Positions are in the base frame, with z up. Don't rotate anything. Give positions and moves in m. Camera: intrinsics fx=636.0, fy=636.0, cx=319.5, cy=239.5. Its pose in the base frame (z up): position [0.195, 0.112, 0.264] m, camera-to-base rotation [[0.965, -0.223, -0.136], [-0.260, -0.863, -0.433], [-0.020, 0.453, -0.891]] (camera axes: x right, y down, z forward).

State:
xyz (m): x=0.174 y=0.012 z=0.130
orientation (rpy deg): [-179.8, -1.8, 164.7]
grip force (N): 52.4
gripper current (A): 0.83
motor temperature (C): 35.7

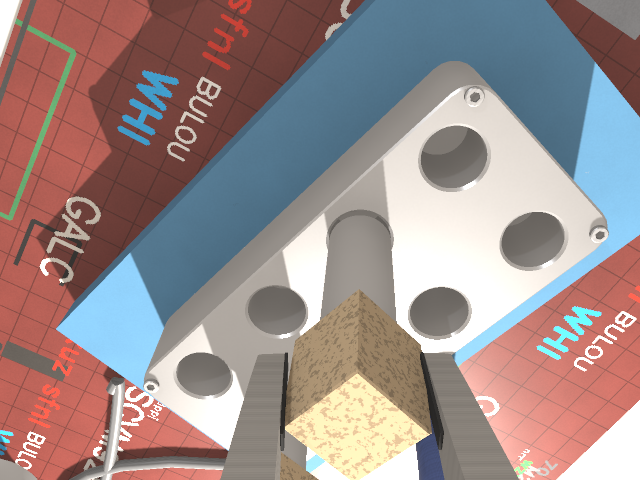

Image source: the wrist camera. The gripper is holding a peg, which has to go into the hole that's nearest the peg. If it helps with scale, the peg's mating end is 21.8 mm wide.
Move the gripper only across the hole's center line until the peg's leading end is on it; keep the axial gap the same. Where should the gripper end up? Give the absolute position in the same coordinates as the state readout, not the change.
x=0.174 y=0.012 z=0.130
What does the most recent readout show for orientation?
[-179.8, -1.8, 164.7]
